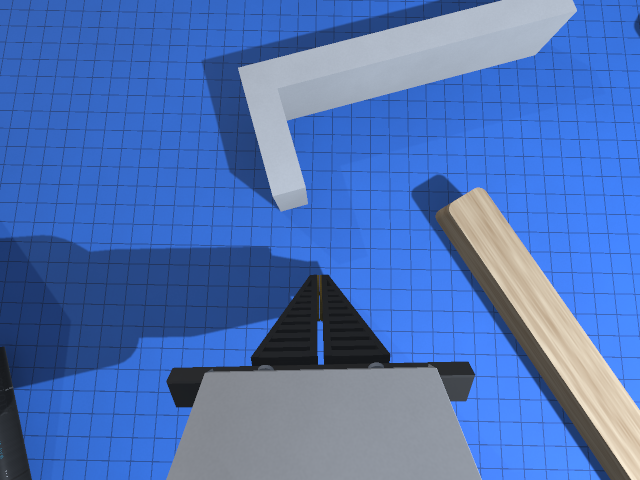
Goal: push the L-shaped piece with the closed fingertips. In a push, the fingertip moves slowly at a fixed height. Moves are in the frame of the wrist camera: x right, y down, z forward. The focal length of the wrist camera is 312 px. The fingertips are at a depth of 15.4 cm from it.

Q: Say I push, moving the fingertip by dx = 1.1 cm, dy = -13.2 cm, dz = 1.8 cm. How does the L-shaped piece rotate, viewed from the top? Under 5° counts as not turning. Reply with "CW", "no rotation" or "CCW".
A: CW

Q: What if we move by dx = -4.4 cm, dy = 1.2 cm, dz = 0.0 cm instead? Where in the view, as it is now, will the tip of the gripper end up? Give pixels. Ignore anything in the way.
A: [230, 303]
